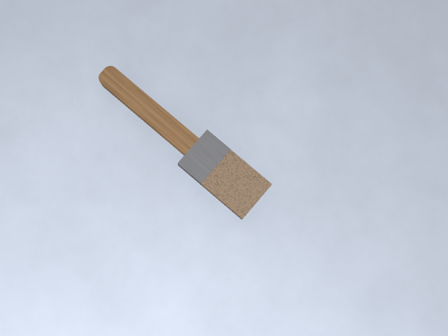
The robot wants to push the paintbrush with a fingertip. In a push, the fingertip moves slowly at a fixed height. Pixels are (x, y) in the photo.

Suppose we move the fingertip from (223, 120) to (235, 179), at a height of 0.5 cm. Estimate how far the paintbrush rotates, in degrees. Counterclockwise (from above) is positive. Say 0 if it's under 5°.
-14
